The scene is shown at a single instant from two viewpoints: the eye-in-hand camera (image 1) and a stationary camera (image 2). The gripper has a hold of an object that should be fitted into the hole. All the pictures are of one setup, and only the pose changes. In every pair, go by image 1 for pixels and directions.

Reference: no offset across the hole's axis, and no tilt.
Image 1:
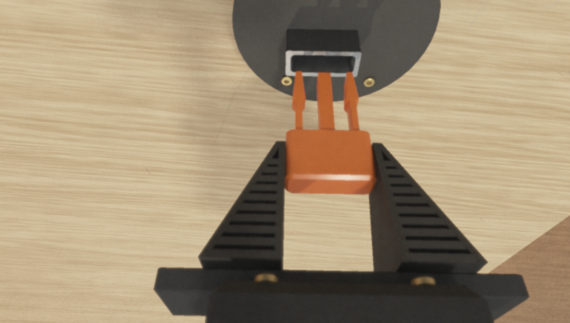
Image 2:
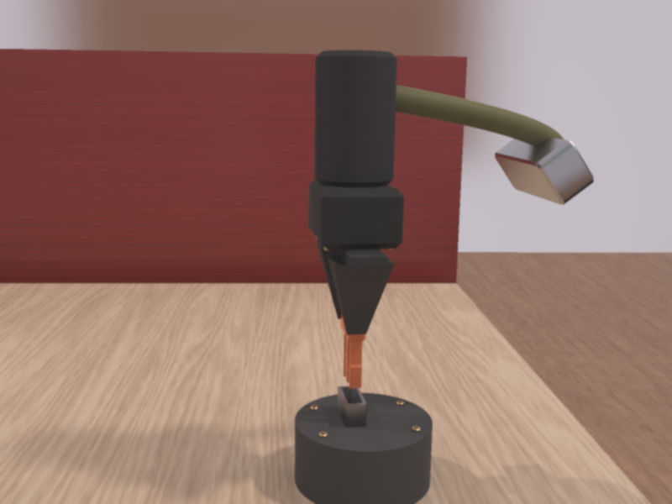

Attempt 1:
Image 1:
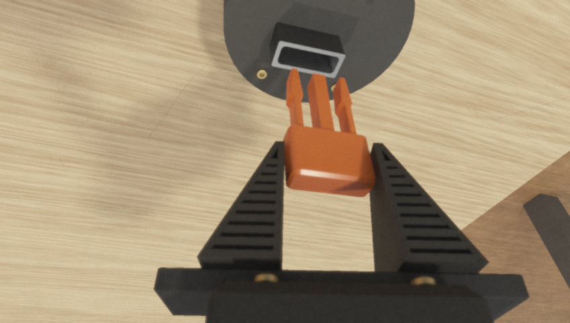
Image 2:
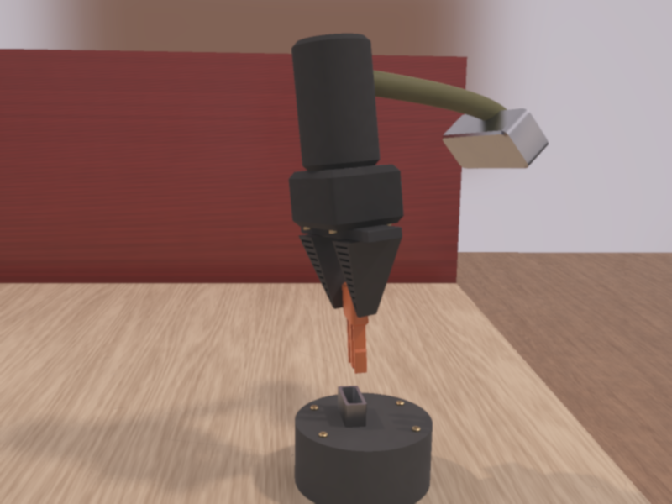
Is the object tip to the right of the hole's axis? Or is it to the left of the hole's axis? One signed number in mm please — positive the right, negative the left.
1
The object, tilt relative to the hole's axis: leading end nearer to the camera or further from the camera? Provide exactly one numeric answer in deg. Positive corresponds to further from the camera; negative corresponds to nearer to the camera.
-1.8
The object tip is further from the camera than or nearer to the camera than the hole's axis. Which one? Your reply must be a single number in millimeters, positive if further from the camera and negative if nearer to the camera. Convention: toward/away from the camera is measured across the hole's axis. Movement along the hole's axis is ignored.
-3
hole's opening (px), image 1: (308, 60)
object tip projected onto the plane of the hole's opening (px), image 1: (309, 53)
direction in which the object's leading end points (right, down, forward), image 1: [-0.05, -0.79, 0.61]

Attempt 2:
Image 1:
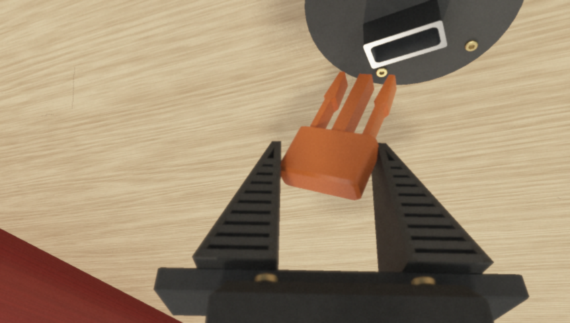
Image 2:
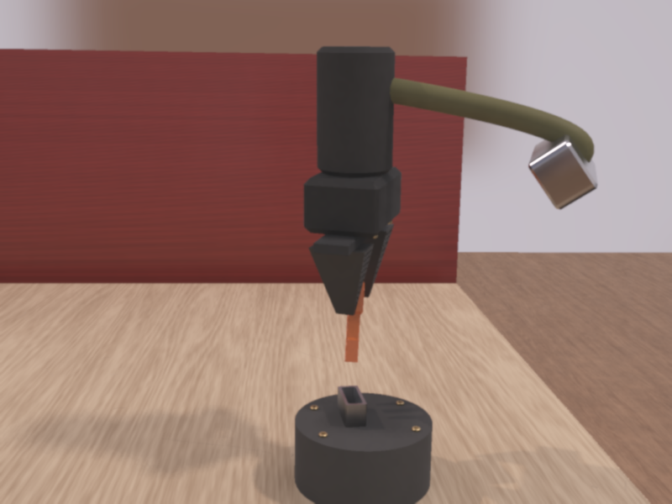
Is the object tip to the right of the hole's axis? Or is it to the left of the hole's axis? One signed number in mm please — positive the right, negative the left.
-14
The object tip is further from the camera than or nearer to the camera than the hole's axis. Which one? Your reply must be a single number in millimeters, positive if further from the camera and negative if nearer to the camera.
1
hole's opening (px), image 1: (404, 46)
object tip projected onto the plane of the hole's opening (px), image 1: (366, 54)
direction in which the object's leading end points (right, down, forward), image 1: [0.42, -0.77, 0.48]

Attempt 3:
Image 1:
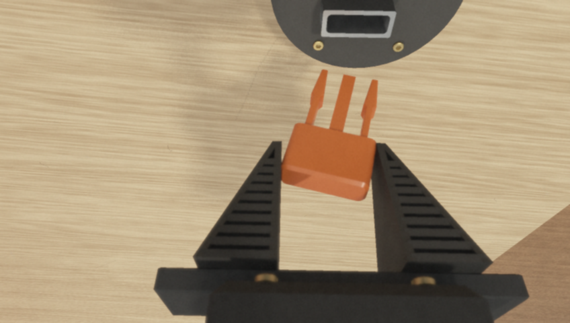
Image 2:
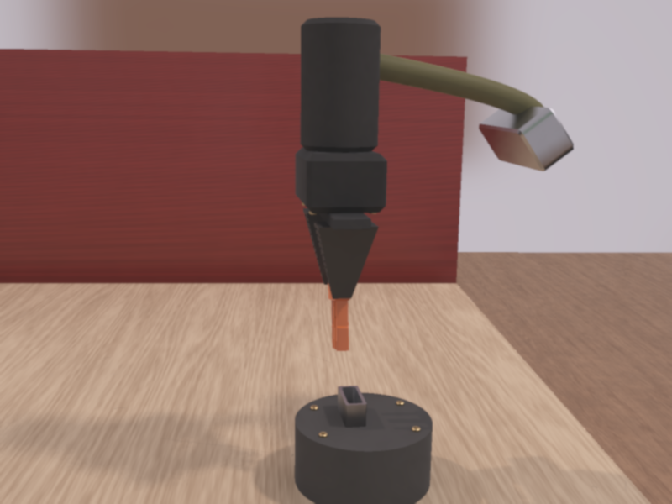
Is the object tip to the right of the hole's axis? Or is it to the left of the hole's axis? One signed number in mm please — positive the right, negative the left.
-6
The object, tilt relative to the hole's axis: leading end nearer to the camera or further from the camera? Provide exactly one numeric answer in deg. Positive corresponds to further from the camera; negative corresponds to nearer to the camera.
3.9
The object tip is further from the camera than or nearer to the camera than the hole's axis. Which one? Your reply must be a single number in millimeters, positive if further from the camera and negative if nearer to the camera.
5
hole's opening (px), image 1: (357, 24)
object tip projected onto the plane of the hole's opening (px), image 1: (343, 37)
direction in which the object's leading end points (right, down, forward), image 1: [0.26, -0.77, 0.58]

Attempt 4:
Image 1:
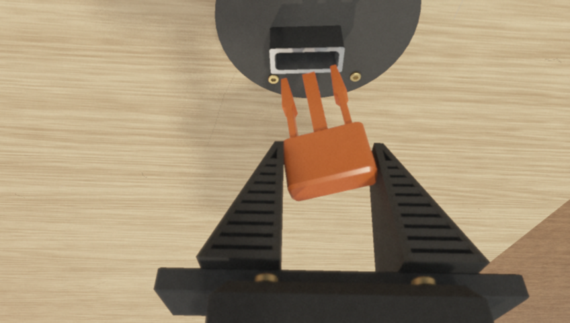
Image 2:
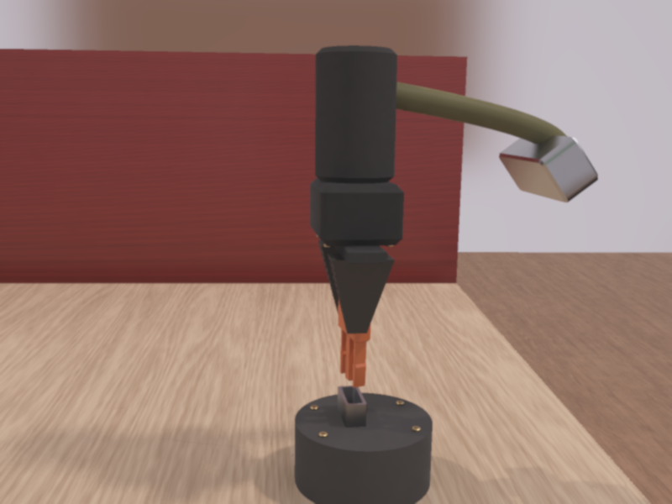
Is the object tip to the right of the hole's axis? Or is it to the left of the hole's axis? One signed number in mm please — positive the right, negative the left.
1
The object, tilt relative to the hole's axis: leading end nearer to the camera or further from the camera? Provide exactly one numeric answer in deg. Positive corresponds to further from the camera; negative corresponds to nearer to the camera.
-1.0
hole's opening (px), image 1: (306, 60)
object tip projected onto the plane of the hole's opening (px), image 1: (308, 60)
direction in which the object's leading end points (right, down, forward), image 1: [-0.11, -0.80, 0.58]
